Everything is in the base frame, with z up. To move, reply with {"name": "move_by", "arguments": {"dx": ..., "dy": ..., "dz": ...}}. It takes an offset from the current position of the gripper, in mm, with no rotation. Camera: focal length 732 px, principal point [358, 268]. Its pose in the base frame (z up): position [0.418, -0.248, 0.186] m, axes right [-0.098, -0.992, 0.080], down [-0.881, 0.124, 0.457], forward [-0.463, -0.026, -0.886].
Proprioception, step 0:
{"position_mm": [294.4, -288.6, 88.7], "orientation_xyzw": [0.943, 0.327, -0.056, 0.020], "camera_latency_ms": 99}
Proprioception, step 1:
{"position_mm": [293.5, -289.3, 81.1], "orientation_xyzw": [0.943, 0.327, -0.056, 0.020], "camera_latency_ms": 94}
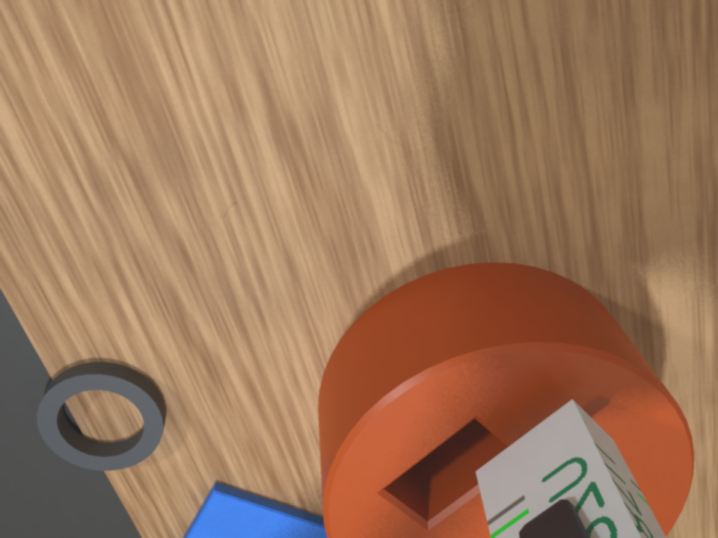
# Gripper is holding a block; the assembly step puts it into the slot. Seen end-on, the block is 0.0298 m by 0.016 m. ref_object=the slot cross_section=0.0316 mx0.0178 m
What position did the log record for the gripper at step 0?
[294.4, -288.6, 88.7]
